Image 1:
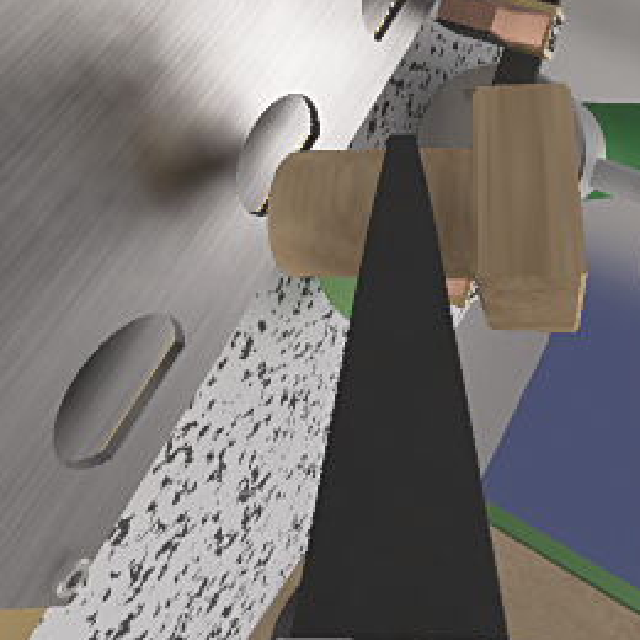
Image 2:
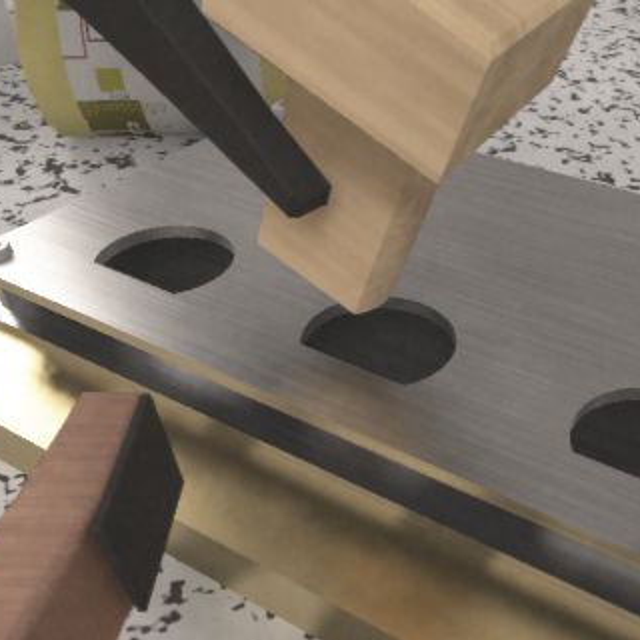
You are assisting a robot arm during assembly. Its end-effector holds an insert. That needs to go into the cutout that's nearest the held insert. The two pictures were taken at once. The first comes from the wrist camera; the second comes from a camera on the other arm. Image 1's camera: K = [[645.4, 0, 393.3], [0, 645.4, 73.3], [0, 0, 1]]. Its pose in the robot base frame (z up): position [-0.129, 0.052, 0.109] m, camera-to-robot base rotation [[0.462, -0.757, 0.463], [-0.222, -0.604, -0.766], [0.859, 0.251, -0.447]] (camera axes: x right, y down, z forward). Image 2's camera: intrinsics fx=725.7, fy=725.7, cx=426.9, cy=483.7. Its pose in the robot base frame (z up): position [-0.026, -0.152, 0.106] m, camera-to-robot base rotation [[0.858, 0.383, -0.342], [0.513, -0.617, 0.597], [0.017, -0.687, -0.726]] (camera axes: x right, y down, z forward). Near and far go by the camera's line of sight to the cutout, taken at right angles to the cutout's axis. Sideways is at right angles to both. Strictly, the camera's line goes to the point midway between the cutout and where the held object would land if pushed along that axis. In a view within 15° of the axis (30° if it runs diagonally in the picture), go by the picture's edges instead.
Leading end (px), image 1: [289, 212]
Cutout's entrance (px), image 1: [281, 154]
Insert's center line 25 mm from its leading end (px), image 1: [410, 212]
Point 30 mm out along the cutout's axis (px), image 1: [399, 200]
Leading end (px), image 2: [328, 263]
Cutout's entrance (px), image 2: [378, 338]
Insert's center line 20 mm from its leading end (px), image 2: [356, 171]
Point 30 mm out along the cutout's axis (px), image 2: [372, 172]
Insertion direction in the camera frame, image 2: [-0.02, 0.69, 0.73]
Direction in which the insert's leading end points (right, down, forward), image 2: [-0.33, 0.46, 0.82]
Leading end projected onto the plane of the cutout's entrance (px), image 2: [332, 315]
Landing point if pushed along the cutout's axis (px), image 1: [249, 194]

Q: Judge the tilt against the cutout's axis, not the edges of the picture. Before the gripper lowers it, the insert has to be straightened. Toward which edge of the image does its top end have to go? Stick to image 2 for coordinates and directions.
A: Left

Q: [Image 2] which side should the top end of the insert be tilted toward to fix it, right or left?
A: left

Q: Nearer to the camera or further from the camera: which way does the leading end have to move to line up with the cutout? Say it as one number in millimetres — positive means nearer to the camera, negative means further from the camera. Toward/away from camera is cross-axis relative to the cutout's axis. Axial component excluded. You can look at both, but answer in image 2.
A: 8.2

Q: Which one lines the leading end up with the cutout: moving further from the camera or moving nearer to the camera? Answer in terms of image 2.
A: Nearer

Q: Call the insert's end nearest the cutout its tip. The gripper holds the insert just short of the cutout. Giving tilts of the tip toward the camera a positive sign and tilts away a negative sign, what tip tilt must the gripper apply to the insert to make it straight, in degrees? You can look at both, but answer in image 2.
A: +16.0°

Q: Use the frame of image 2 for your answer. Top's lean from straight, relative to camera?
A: 16.0° toward the camera.

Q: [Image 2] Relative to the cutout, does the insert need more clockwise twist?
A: Yes.
